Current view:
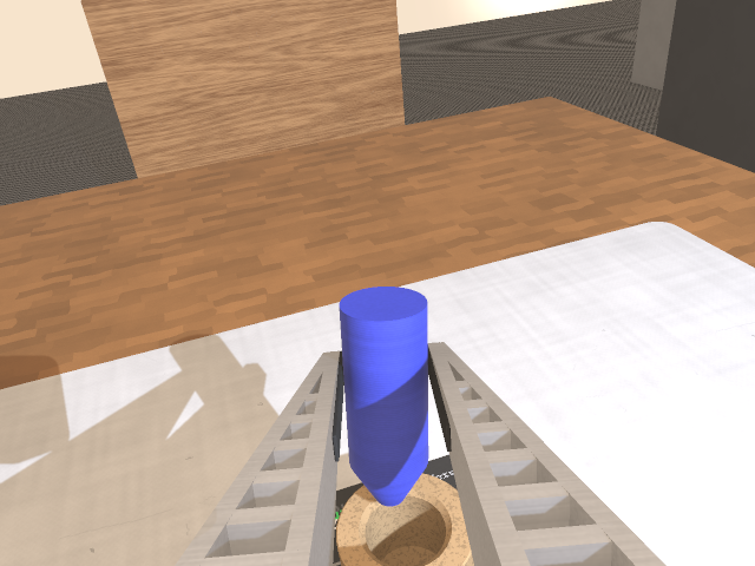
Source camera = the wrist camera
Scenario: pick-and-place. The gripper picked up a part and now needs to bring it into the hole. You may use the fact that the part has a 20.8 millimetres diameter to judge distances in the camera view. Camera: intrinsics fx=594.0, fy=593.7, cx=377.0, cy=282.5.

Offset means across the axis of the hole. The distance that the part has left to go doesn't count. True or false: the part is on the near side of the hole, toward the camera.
False

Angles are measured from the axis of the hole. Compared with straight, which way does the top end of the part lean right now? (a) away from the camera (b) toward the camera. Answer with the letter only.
a

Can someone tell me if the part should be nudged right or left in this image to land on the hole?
It should be nudged right.

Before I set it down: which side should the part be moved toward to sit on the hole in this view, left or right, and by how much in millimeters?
Right, 3 millimeters

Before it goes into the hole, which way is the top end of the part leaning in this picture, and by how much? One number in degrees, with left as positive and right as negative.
-4°
